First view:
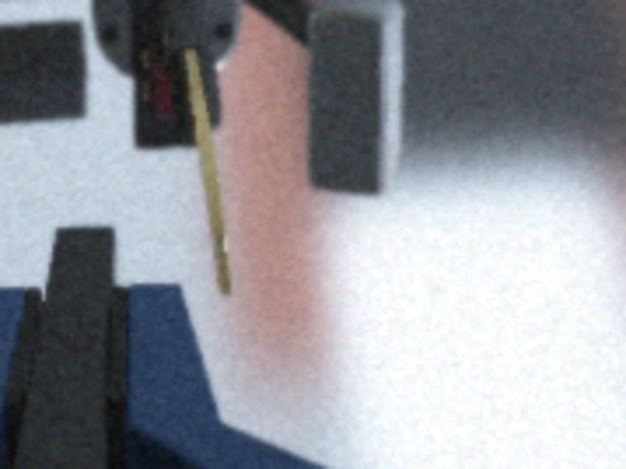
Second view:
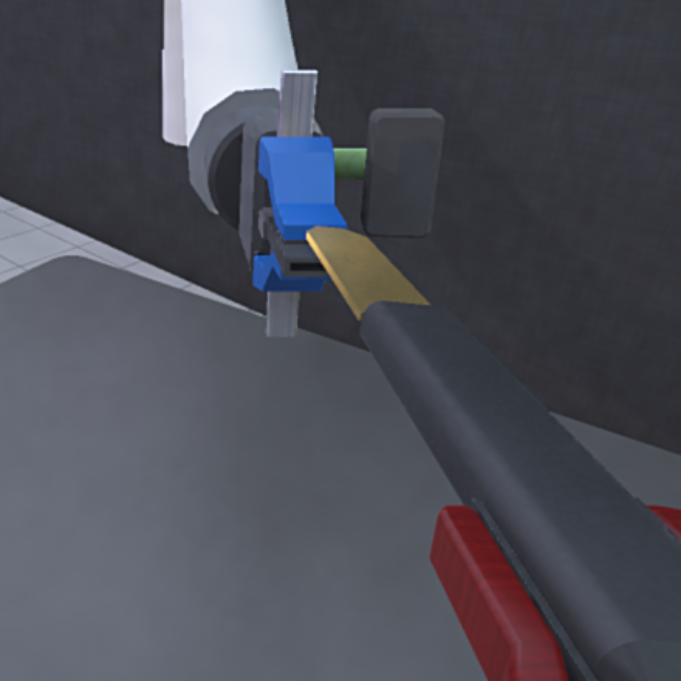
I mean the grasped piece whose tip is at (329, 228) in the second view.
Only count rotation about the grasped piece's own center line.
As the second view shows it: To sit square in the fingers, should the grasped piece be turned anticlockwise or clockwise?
anticlockwise
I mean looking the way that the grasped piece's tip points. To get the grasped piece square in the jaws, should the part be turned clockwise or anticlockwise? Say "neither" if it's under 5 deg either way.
anticlockwise
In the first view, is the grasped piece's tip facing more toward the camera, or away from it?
toward
